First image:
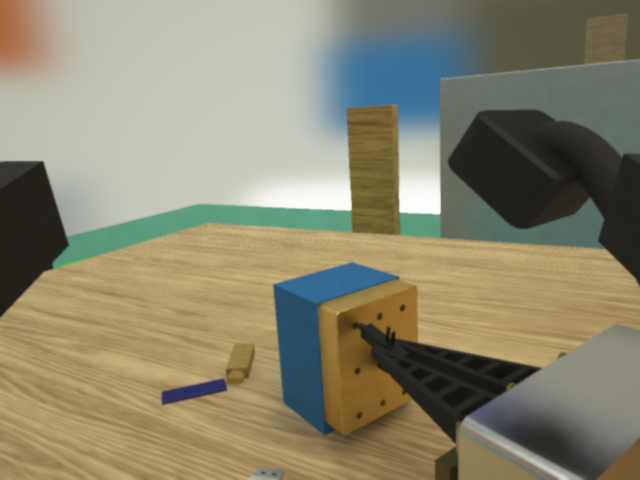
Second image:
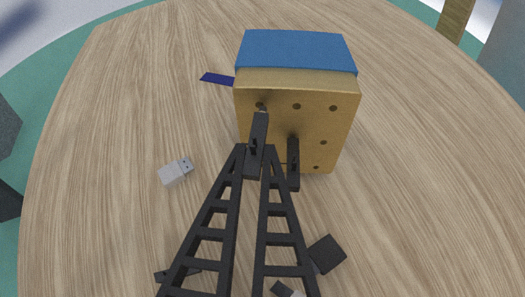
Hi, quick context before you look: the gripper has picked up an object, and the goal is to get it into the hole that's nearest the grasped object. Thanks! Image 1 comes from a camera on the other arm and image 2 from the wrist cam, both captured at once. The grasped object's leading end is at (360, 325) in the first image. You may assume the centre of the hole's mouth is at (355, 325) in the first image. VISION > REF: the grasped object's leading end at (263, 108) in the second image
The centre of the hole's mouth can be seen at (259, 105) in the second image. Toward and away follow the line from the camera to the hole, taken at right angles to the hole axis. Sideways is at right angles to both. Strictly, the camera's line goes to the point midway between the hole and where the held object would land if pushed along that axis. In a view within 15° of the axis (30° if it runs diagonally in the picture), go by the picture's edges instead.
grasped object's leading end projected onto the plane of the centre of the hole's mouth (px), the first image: (358, 324)
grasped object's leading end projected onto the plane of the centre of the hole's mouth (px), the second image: (263, 105)
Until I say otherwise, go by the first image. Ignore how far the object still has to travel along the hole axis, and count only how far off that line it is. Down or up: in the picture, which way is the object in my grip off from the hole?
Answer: up
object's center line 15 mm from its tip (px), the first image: (377, 339)
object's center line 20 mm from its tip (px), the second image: (256, 144)
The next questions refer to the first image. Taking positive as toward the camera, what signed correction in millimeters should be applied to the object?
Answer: +2 mm
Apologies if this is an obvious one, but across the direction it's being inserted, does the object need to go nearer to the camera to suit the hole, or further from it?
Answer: nearer
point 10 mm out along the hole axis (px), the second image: (257, 119)
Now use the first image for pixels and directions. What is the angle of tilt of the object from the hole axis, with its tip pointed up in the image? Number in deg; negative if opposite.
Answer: 11
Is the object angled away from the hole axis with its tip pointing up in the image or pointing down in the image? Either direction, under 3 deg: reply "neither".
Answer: up
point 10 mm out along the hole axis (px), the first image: (367, 331)
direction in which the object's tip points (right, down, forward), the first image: [-0.52, -0.34, 0.78]
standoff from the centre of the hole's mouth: 2 mm
